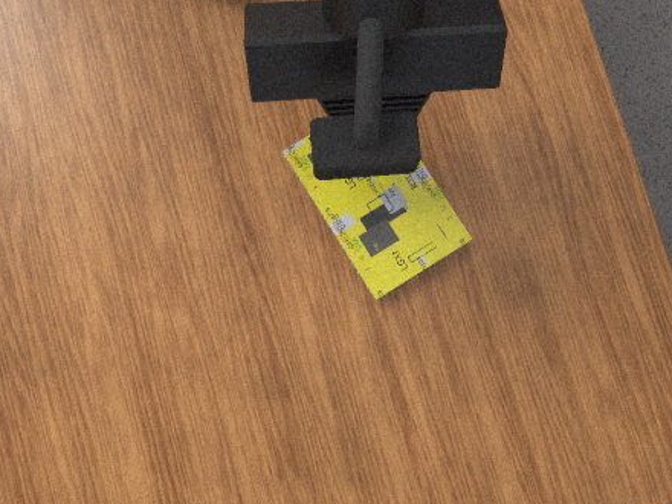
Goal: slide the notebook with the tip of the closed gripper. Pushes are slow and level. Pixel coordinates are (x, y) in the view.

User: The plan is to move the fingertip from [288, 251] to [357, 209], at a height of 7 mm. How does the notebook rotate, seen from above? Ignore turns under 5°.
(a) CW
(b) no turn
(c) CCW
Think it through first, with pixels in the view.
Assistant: In the view, it goes mostly right.
The center of mass is at [376, 196].
The push's line passes through the center of mass.
Pushing right, through the center of mass, slides it with almost no turn.
Answer: b
